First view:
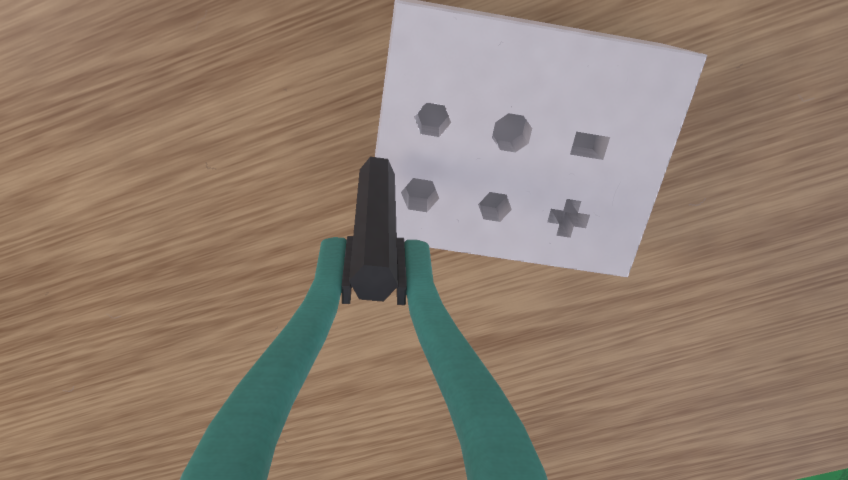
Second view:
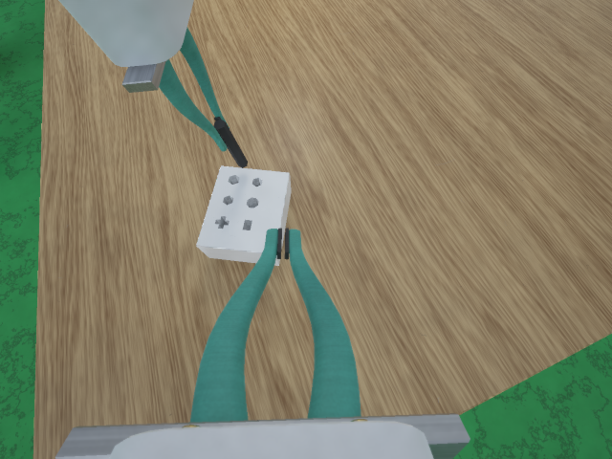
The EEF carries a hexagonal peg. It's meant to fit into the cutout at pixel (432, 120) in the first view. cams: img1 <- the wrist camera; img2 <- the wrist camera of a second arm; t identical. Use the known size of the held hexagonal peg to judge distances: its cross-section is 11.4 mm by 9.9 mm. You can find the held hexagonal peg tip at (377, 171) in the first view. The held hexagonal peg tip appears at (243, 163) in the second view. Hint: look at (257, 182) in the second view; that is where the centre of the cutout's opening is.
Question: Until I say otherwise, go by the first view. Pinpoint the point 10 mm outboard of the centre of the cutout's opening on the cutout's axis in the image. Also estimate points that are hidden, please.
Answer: (433, 127)

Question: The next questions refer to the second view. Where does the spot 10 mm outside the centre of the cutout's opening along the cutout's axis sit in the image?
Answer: (255, 176)

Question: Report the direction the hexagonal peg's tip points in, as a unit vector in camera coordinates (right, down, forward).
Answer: [0.12, 0.33, 0.94]

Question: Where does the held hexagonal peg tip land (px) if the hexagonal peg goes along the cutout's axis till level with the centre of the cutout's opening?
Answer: (245, 169)

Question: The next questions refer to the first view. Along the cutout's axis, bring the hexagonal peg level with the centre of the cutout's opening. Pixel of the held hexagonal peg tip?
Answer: (379, 162)

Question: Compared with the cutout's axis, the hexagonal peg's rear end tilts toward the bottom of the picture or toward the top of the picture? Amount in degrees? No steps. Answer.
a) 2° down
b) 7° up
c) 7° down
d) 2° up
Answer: c

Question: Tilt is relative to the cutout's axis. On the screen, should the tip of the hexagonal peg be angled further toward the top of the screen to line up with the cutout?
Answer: No

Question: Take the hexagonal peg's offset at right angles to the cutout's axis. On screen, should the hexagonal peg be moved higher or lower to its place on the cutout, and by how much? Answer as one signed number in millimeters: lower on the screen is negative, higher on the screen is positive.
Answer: +14.4 mm

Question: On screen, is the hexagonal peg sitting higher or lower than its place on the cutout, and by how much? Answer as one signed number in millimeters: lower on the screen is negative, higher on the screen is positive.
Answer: -14.4 mm
